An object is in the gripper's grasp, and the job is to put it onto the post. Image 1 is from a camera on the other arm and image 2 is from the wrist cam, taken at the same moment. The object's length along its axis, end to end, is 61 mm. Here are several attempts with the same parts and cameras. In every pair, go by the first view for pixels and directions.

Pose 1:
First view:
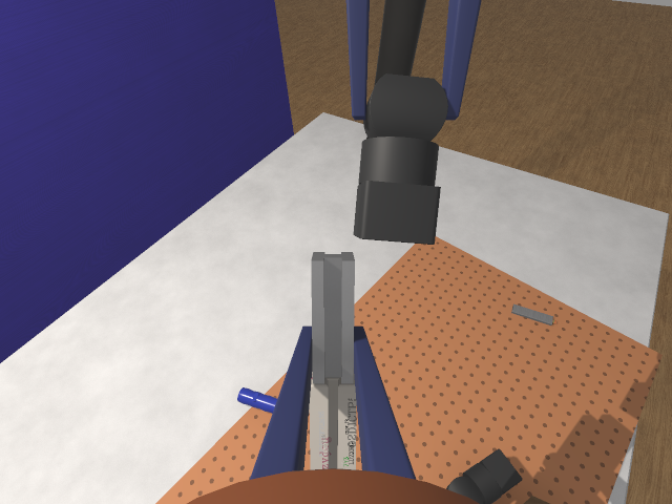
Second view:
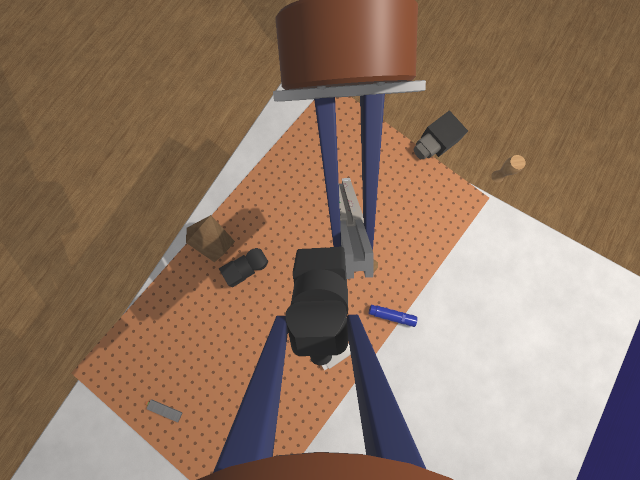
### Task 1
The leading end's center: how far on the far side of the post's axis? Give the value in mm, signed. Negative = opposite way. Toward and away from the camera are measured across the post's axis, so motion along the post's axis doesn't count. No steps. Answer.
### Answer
-4
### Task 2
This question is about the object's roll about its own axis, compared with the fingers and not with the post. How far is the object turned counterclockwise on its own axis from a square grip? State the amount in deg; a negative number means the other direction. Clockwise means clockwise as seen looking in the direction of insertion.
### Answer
5.2
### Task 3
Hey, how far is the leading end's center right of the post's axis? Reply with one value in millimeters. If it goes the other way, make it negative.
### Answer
24

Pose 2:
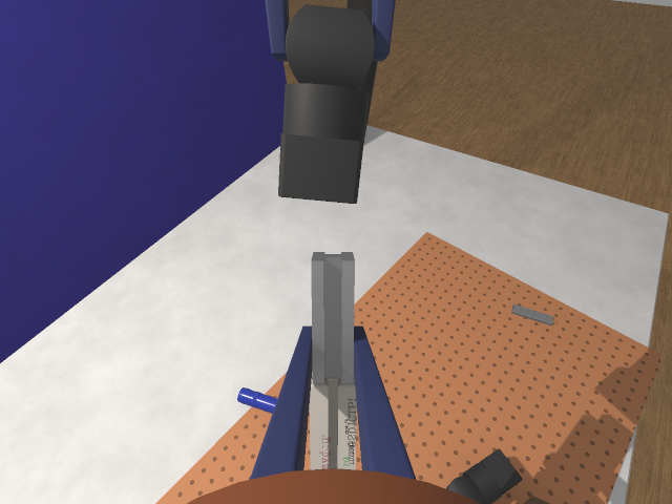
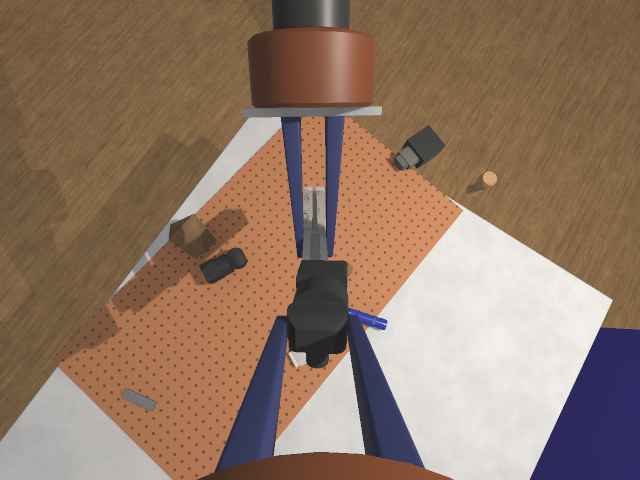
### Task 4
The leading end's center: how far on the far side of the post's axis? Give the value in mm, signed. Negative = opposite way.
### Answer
-8
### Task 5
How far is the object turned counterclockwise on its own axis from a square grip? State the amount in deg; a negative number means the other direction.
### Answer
-0.3
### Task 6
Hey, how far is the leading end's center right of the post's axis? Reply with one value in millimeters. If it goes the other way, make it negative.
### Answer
-6

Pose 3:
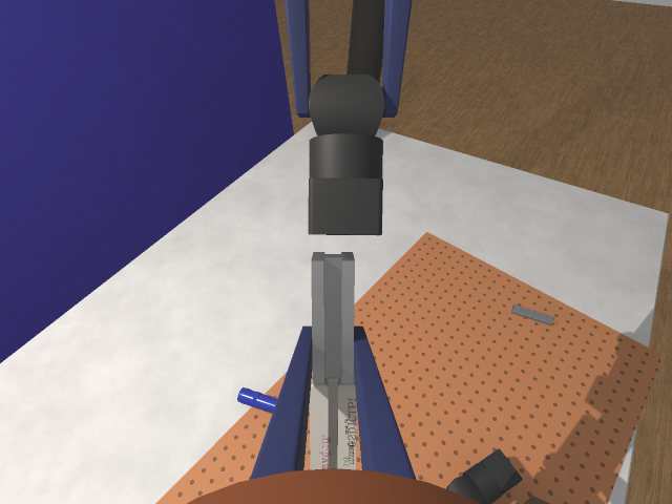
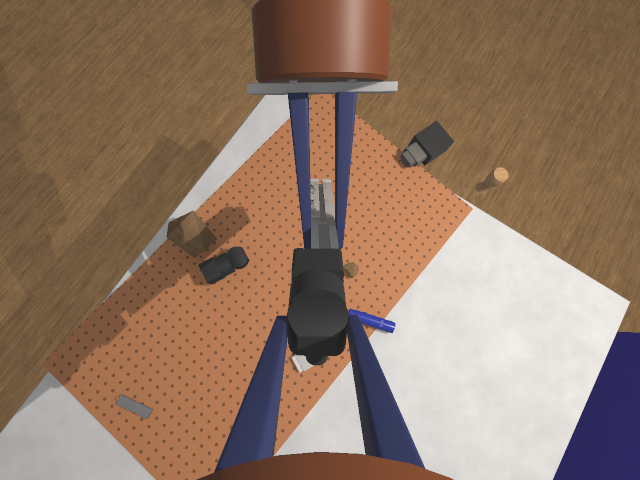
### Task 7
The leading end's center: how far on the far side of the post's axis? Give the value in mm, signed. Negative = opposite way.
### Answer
-1
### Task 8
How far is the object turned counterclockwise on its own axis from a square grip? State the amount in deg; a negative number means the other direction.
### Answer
-1.7
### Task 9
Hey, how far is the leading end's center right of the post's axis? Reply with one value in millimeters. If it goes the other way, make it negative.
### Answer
5

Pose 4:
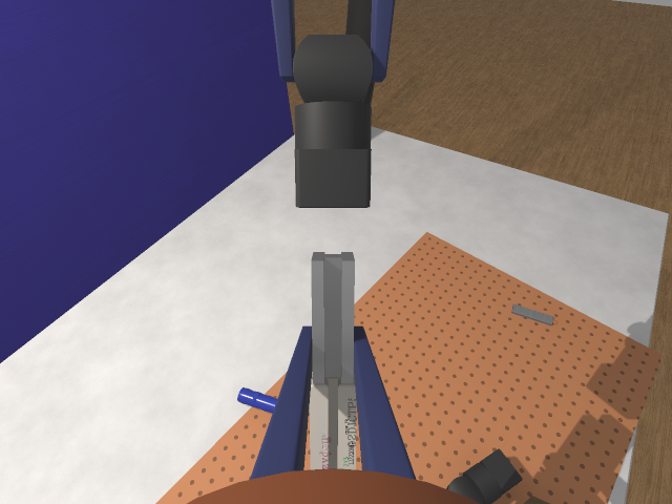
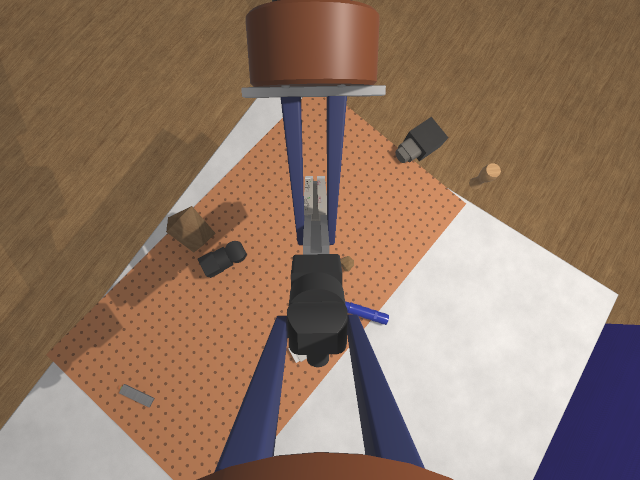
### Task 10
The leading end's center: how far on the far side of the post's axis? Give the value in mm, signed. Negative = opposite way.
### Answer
0
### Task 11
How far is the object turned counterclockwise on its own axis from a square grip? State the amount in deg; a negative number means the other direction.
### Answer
0.0
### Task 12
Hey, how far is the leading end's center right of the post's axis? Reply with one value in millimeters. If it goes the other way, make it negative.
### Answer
0

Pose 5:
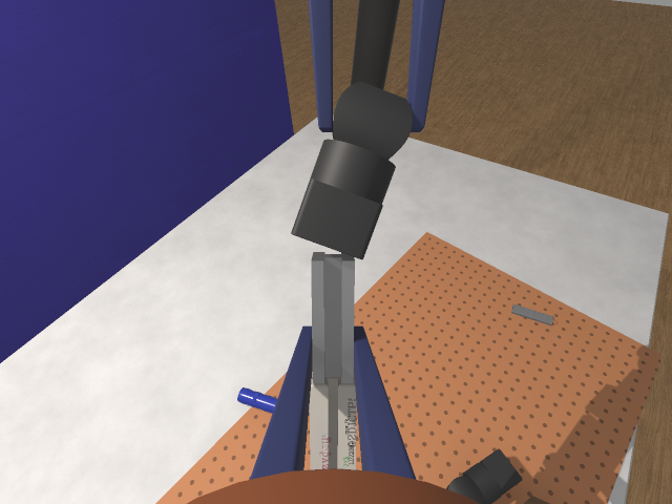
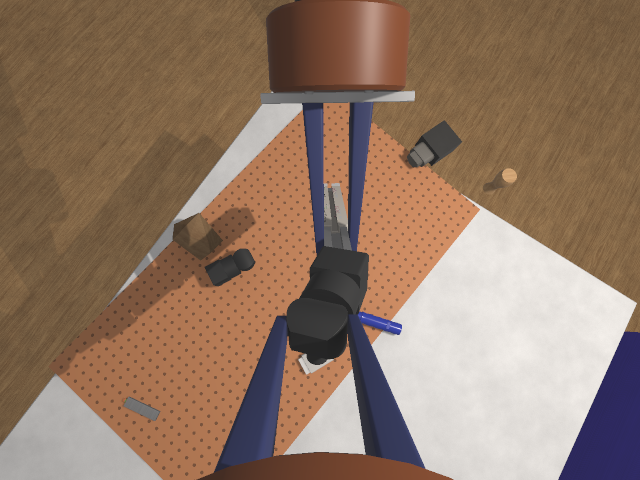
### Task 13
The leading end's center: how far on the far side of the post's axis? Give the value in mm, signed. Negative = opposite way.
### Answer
-8
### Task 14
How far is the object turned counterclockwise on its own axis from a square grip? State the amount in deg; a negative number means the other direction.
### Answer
1.3
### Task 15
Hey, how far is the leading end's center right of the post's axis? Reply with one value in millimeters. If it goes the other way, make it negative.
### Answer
-3

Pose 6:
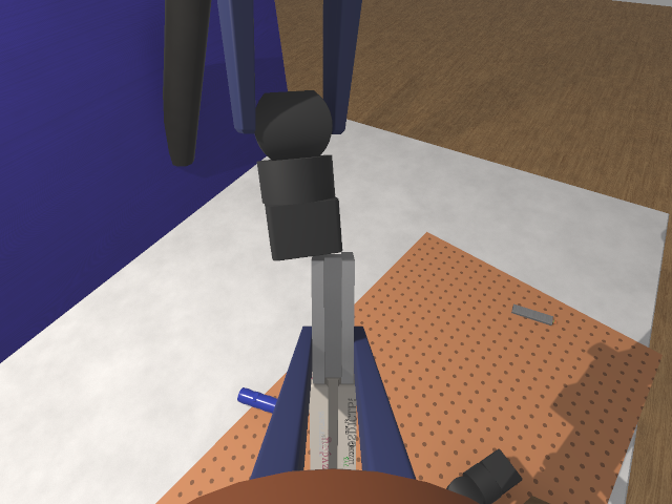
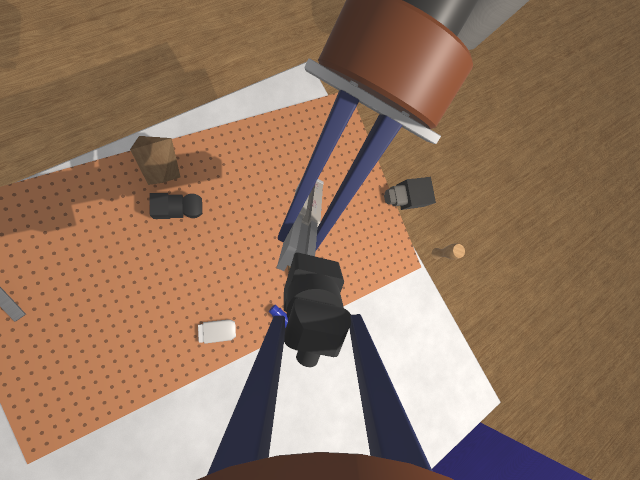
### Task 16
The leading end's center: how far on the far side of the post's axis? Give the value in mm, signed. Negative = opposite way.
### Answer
3
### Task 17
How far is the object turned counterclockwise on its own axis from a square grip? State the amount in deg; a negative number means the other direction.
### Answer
-17.3
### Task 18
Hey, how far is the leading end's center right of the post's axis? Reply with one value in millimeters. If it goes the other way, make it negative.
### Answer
-12
